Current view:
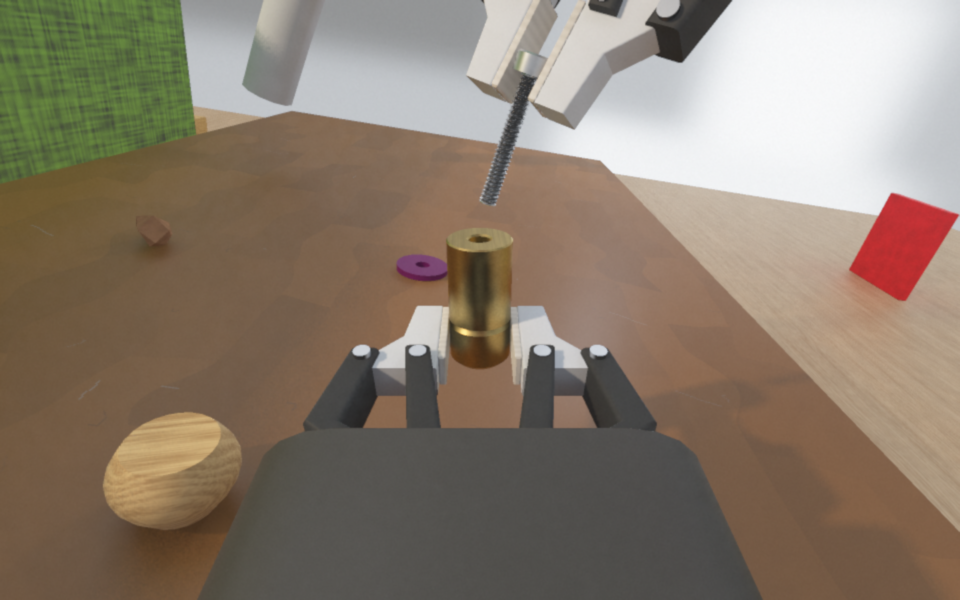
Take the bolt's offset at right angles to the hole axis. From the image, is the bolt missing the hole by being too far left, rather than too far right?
No

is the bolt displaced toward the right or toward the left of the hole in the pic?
toward the right

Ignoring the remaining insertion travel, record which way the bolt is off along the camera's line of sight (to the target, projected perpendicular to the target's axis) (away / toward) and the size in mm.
Away, 3 mm

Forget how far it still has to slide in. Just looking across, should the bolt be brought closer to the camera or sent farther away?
closer

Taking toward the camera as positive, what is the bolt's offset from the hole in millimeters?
-3 mm

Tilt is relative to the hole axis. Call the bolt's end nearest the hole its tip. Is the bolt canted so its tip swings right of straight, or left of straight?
Left

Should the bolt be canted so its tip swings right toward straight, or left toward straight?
Right

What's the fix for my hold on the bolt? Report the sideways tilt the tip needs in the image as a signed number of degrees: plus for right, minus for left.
18.0°
